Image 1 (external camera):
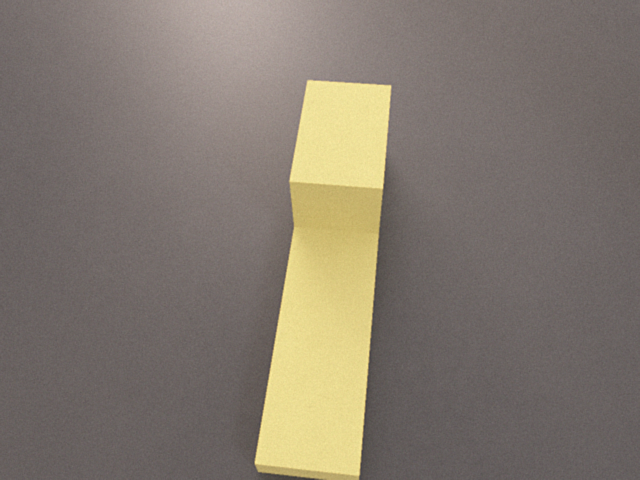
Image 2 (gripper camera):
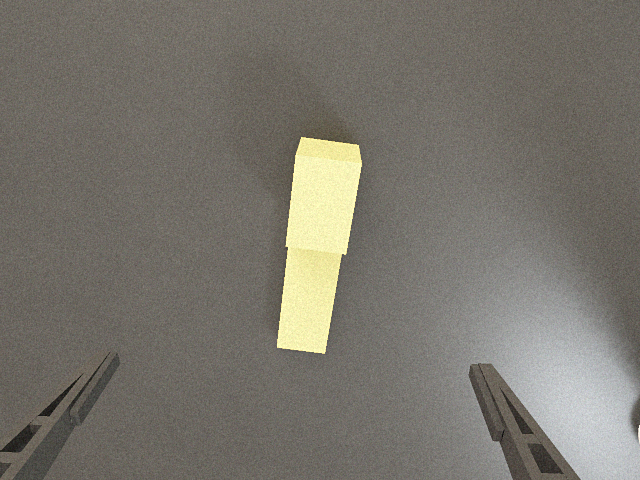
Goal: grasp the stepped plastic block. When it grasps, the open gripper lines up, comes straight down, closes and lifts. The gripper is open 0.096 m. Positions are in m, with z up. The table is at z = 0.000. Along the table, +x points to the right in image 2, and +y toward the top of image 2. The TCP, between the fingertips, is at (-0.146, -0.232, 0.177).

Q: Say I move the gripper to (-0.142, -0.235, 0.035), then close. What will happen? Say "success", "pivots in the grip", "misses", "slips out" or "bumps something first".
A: success

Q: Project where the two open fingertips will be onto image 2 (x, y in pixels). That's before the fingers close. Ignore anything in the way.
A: (236, 195) and (409, 199)

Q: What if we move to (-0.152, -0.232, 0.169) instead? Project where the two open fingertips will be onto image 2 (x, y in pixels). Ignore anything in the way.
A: (110, 338) and (438, 348)

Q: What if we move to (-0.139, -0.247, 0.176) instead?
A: (151, 396) and (484, 408)
